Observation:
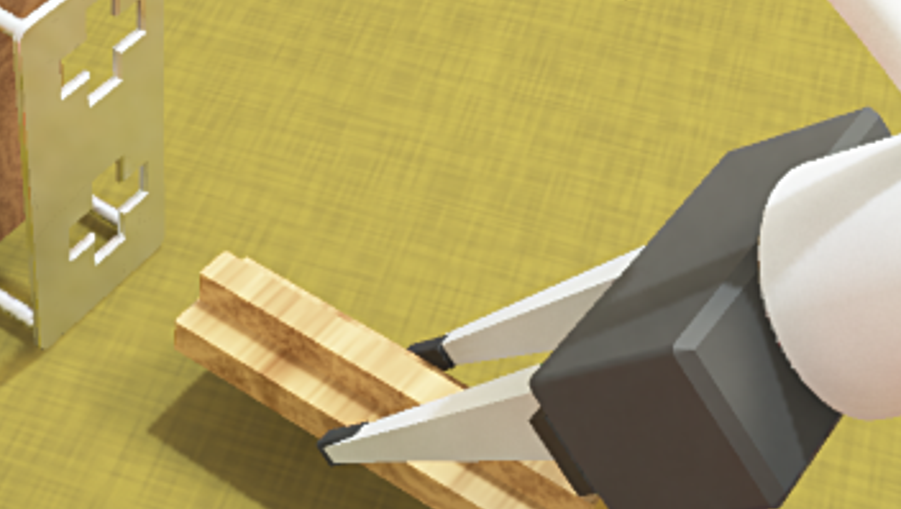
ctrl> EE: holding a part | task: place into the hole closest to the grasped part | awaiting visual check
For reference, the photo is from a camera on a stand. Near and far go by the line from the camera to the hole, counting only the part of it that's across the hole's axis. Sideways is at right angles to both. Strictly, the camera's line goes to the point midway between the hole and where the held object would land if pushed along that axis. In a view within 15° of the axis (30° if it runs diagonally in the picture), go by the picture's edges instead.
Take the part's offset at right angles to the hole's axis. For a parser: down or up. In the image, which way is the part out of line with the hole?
down
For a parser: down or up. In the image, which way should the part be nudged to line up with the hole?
up
